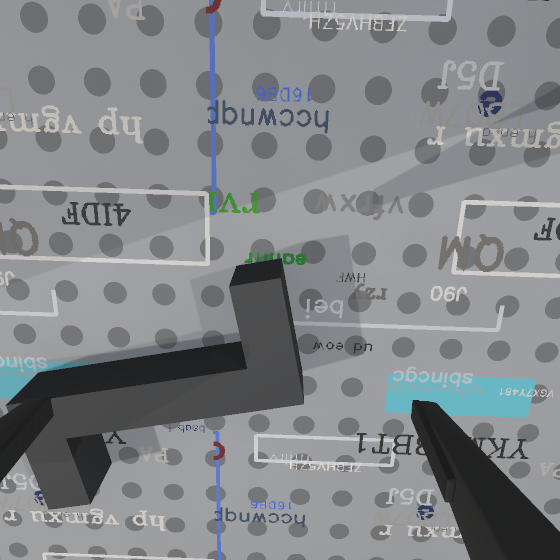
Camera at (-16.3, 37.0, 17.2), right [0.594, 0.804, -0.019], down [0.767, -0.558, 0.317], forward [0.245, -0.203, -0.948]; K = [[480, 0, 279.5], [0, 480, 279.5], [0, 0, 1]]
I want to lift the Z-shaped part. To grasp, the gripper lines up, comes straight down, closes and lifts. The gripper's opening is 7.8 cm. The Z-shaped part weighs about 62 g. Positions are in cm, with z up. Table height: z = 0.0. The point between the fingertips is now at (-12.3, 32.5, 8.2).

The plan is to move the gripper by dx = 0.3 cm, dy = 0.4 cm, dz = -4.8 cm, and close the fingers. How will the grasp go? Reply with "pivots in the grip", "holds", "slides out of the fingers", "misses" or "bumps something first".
misses

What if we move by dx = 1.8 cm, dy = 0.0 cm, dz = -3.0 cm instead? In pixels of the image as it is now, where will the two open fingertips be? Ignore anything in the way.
(145, 389) and (418, 391)

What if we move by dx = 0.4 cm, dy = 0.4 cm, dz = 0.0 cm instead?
(76, 408) and (435, 410)

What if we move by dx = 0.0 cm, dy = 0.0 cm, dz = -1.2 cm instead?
(75, 378) and (399, 380)

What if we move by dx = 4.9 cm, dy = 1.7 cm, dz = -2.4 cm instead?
(257, 449) and (533, 451)
